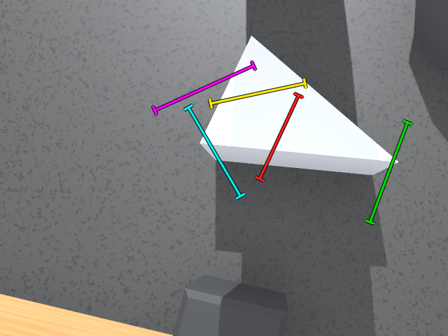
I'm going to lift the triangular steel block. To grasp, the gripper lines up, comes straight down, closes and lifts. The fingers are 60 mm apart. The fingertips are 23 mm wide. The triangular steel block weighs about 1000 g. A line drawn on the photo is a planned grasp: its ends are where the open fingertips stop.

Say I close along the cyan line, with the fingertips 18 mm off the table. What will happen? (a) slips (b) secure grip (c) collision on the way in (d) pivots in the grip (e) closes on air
a
